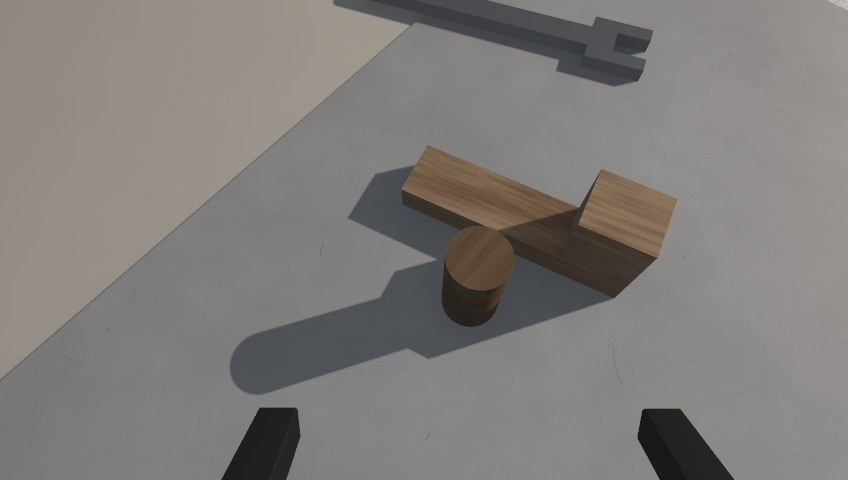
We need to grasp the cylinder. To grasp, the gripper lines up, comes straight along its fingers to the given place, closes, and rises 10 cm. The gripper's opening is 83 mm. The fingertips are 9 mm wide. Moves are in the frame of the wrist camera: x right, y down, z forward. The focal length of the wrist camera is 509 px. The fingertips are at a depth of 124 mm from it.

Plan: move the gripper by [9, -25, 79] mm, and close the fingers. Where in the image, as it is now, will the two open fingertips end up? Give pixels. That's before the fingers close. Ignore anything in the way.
[370, 289] and [578, 289]

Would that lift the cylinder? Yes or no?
Yes
